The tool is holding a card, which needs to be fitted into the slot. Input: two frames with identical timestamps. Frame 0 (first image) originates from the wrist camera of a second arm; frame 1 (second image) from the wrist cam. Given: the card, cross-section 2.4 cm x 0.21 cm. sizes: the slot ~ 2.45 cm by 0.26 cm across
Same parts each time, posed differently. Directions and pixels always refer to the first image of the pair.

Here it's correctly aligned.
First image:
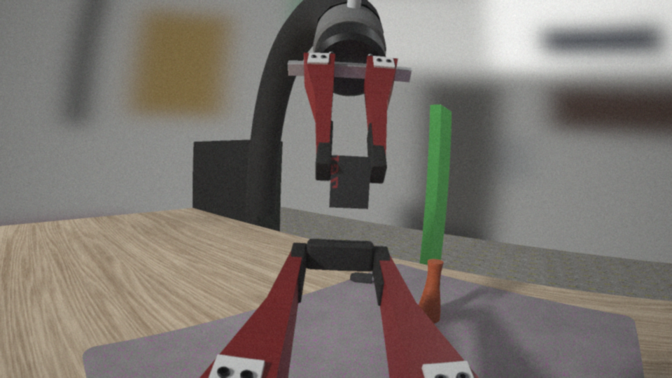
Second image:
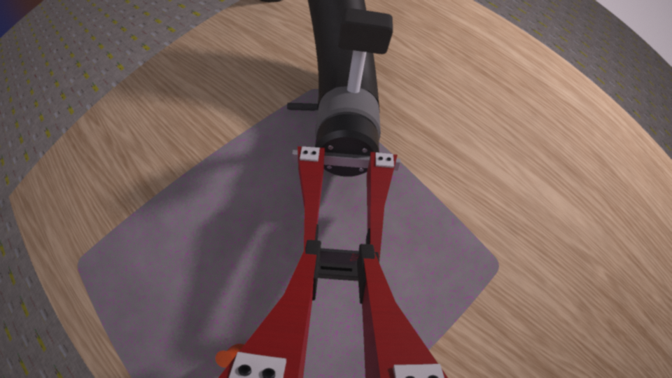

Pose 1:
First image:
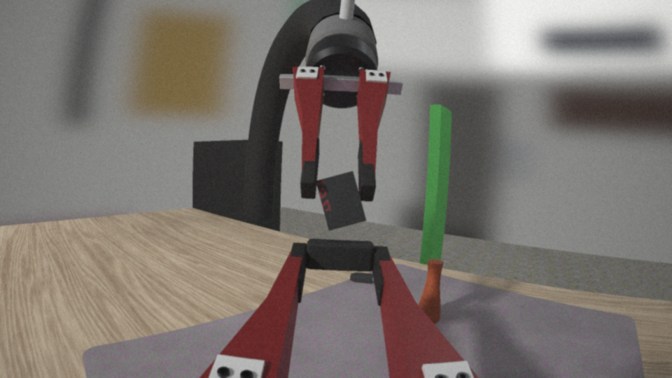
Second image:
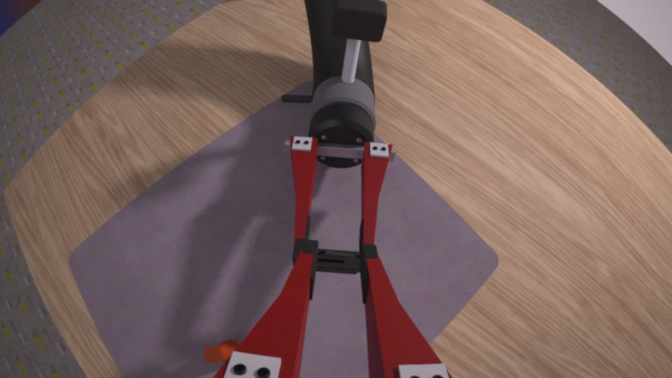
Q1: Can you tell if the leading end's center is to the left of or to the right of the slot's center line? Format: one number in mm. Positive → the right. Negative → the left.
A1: 0.0

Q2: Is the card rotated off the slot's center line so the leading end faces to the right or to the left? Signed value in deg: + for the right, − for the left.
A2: 18

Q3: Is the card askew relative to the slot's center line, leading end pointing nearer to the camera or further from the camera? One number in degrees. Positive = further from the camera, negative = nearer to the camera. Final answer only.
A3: -8
